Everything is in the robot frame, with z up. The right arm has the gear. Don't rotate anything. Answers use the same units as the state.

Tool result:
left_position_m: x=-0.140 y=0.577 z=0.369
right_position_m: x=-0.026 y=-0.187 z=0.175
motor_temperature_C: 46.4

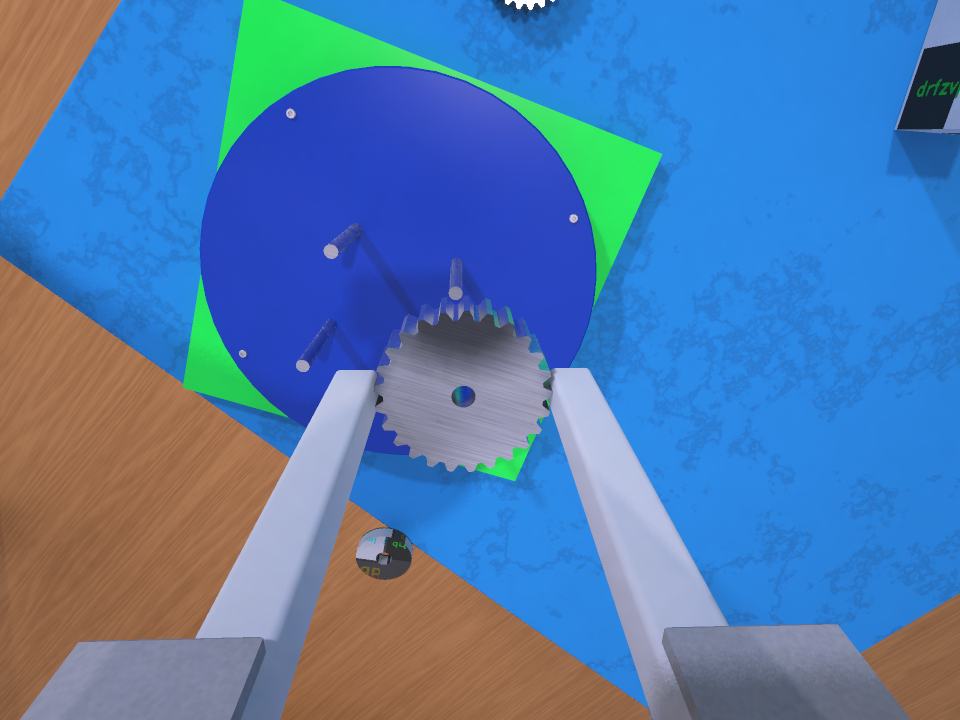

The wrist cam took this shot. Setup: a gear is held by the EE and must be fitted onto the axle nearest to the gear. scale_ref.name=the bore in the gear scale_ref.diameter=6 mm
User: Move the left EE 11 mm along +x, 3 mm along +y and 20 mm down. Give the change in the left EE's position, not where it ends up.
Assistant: x=0.011 y=0.003 z=-0.020
